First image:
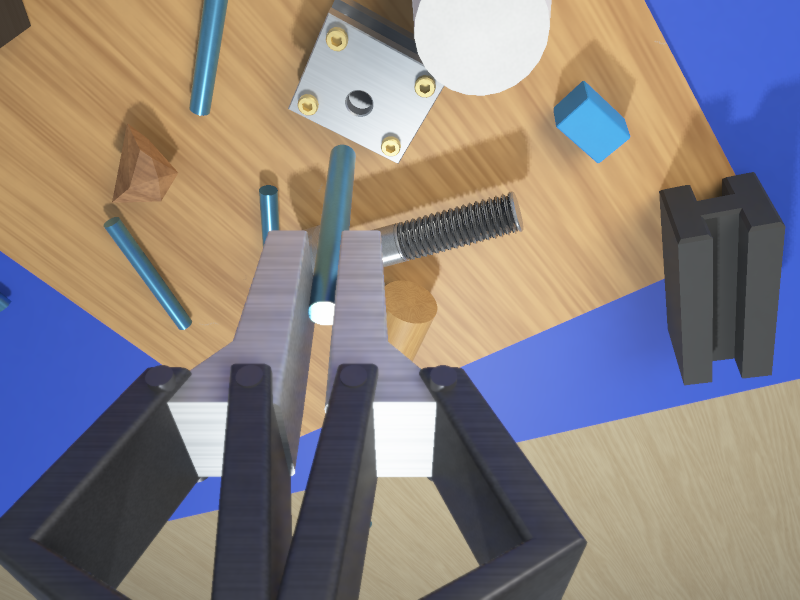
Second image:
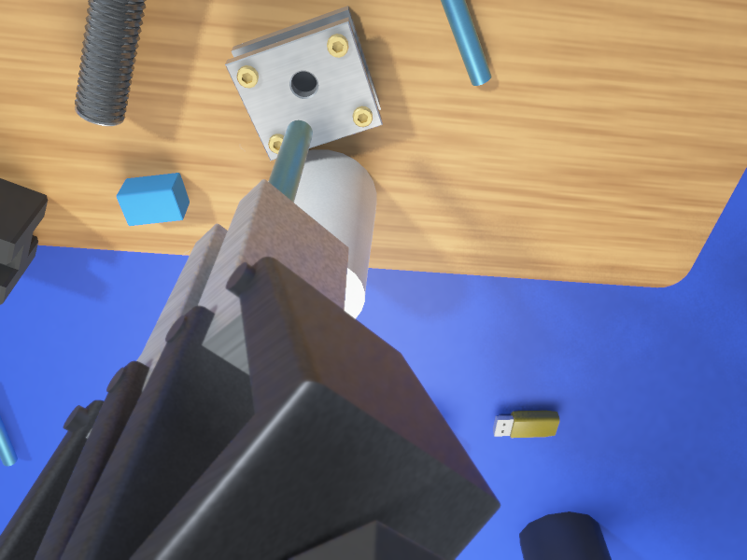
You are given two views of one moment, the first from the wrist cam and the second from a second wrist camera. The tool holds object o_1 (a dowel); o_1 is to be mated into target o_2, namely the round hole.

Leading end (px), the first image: (342, 155)
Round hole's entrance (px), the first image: (359, 103)
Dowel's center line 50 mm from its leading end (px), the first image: (329, 273)
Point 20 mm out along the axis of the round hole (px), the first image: (350, 133)
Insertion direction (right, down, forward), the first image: [0.09, -0.68, 0.73]
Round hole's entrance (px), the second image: (304, 84)
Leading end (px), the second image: (299, 132)
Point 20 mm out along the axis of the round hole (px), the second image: (300, 109)
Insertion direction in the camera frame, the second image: [-0.04, -0.62, 0.79]
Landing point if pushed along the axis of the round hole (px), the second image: (305, 87)
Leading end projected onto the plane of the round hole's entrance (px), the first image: (359, 101)

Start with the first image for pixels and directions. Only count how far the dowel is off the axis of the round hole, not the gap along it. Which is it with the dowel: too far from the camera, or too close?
Too close to the camera, 1 mm.

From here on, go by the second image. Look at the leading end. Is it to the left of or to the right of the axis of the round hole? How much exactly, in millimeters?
Right, 1 mm

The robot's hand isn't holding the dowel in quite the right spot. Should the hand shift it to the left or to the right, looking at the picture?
It should shift it to the left.
